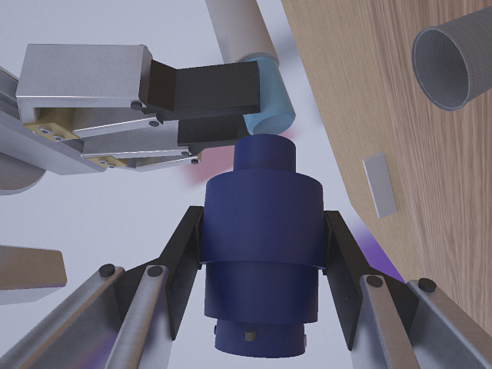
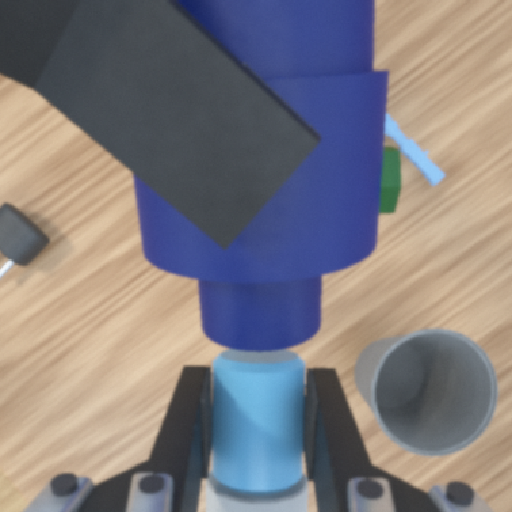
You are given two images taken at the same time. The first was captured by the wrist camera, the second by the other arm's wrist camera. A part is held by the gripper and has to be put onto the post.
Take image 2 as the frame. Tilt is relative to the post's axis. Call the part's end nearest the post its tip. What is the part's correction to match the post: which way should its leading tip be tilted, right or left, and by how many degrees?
Left, 2 degrees

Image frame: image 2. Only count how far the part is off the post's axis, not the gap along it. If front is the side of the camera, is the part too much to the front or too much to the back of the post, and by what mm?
Too much to the front, 6.9 mm.

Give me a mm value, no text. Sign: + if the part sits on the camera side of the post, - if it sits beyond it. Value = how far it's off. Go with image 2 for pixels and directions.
6.9

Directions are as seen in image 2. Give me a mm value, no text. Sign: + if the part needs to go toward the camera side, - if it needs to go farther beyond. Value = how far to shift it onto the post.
-6.9

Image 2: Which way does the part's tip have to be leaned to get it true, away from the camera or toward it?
Toward

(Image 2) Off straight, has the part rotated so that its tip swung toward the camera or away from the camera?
Away from the camera
